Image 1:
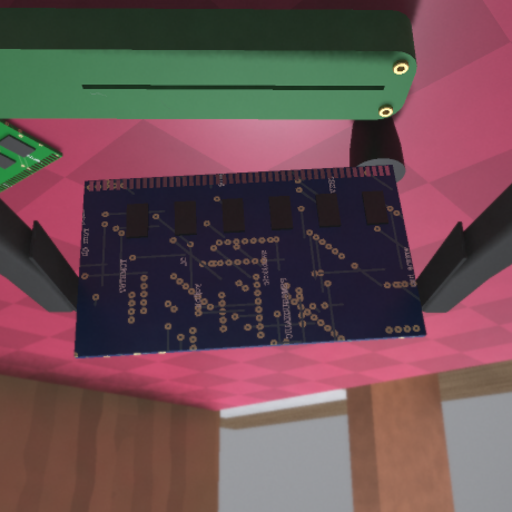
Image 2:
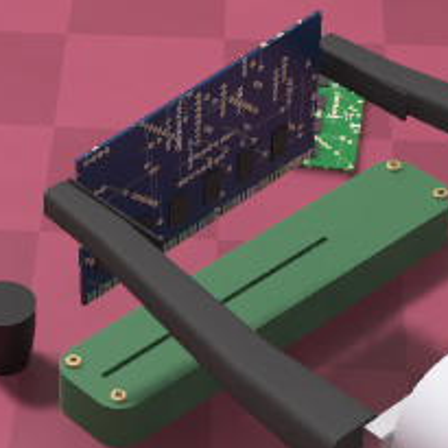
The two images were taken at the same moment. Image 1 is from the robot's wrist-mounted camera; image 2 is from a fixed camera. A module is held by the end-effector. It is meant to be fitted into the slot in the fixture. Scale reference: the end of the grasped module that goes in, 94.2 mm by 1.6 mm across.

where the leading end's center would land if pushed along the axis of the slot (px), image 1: (240, 101)
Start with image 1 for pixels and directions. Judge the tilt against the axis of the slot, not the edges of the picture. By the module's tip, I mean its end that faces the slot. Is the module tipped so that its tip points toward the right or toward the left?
Its tip points toward the left.
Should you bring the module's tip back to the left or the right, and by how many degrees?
The right, 4°
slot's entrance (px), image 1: (233, 87)
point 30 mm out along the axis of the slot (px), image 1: (232, 168)
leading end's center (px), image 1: (240, 173)
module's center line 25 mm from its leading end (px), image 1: (245, 245)
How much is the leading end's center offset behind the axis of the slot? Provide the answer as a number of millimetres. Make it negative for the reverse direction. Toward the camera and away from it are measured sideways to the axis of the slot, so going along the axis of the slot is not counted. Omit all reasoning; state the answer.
6.4
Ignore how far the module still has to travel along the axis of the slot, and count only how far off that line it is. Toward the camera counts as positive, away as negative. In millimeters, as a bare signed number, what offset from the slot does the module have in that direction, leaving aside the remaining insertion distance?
-6.4
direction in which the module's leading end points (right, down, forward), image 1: [-0.07, -0.92, 0.40]
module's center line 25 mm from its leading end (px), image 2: (201, 164)
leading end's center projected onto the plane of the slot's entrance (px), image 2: (198, 297)
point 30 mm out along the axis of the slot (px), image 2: (221, 228)
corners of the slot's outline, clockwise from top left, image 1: (88, 84), (378, 85), (377, 90), (89, 89)
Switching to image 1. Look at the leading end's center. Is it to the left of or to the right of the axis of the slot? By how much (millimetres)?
right, 2.3 mm
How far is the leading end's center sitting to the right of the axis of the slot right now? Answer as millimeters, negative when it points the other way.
2.3
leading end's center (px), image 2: (200, 227)
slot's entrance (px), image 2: (218, 304)
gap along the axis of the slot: 27.4 mm
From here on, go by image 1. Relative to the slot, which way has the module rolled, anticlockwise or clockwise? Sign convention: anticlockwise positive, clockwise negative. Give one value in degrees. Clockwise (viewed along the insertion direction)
0
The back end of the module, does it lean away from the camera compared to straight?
No
